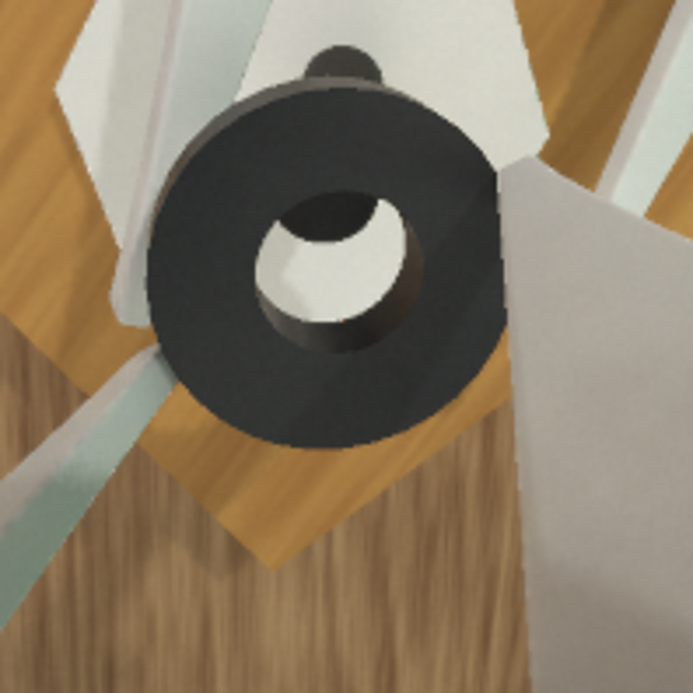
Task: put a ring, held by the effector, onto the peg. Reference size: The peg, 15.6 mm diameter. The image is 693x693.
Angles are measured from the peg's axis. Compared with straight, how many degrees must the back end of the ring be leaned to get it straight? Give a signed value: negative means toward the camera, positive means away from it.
+8°
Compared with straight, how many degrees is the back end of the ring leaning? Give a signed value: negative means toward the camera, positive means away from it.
-8°
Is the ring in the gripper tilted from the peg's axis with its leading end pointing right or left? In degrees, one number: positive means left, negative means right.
+10
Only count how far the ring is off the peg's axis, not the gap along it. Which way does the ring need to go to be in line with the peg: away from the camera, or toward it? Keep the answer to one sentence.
It needs to go toward the camera.
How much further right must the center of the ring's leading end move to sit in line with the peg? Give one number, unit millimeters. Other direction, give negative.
-1.8
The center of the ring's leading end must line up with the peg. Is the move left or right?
Left
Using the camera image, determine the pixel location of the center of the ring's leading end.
(328, 247)
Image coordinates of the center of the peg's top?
(323, 192)
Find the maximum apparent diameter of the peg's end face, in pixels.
112 px
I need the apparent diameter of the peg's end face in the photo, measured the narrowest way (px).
104 px
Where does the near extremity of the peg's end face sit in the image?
(332, 139)
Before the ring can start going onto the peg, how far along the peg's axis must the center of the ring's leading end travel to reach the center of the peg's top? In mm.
14.8 mm
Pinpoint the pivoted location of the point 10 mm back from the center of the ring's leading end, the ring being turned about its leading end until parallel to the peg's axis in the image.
(323, 279)
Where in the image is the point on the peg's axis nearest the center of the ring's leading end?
(316, 231)
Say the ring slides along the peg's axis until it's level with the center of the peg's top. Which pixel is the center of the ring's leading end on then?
(334, 206)
